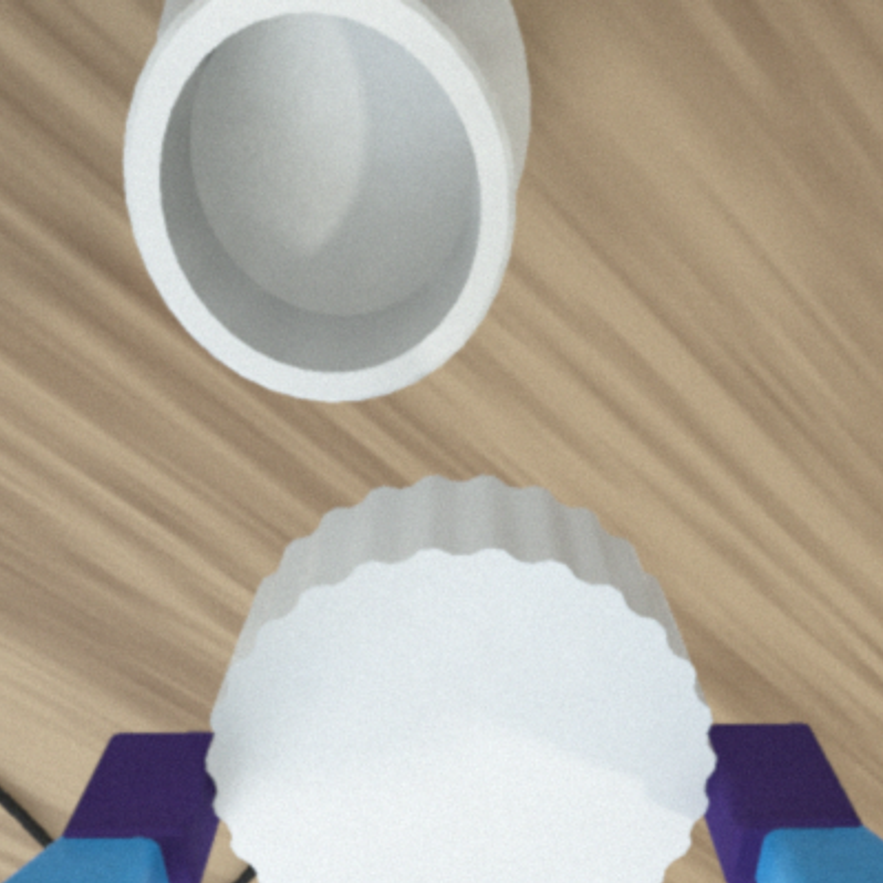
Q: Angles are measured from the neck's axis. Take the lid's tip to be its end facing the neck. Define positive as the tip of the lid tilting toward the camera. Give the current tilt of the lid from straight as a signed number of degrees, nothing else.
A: -7
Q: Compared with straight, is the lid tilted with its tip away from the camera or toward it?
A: It's tilted with its tip away from the camera.
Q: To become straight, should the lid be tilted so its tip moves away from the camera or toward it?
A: It should be tilted so its tip moves toward the camera.
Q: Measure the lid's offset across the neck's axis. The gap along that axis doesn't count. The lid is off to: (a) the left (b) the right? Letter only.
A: b
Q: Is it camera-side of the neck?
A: No.
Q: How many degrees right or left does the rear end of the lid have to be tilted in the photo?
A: 2° right.
